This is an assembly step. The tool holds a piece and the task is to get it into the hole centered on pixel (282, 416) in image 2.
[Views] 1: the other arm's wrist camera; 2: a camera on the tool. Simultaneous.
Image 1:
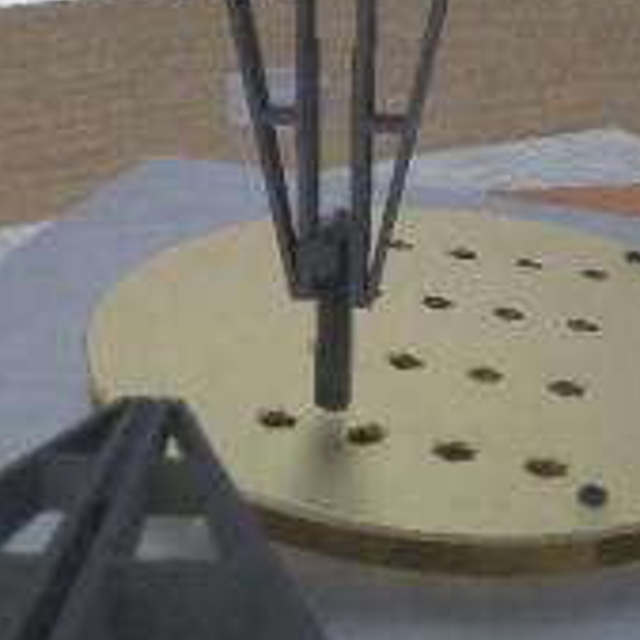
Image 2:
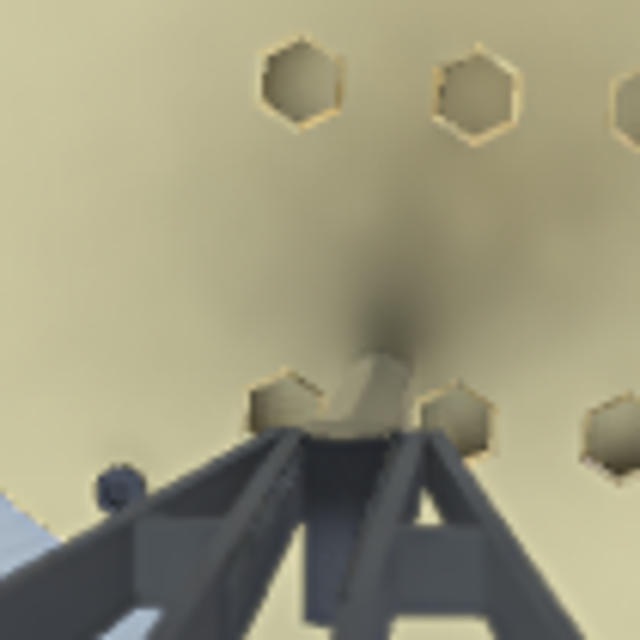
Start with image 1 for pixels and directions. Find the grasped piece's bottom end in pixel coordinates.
(333,404)
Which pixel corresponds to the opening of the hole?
(277,417)
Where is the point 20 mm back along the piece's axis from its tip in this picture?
(335,298)
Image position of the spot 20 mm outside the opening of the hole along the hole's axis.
(279,311)
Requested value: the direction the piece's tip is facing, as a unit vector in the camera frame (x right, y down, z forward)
[0.01, 0.87, 0.50]
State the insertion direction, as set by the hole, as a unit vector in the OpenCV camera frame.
[-0.01, 0.88, 0.48]
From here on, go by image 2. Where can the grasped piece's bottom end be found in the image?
(381,386)
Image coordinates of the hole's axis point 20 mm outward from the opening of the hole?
(252,462)
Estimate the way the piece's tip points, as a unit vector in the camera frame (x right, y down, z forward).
[0.01, -0.23, 0.97]
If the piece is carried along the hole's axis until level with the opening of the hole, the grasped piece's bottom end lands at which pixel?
(383,382)
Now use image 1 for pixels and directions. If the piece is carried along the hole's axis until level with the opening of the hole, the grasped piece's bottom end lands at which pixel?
(333,416)
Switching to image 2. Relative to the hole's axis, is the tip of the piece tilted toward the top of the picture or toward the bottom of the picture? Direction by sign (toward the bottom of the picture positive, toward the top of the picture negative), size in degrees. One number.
-2
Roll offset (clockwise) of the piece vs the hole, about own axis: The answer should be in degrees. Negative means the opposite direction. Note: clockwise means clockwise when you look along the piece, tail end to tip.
-2
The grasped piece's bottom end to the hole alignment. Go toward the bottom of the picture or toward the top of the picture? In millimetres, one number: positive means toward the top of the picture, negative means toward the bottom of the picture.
-3.1
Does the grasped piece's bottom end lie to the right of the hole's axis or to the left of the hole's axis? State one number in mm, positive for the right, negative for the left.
9.2
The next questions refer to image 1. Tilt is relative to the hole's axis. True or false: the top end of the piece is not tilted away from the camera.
True
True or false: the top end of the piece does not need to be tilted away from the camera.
False
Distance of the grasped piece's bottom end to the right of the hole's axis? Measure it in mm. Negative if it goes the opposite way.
9.6
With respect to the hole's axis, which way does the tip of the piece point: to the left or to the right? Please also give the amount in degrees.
1° right
